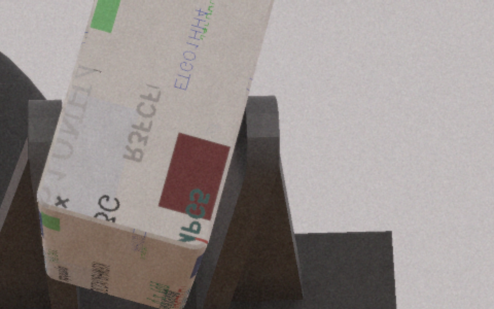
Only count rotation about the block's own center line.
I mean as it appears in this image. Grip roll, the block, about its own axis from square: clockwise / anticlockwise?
Clockwise
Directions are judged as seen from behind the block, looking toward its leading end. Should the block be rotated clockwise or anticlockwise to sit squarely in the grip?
Clockwise
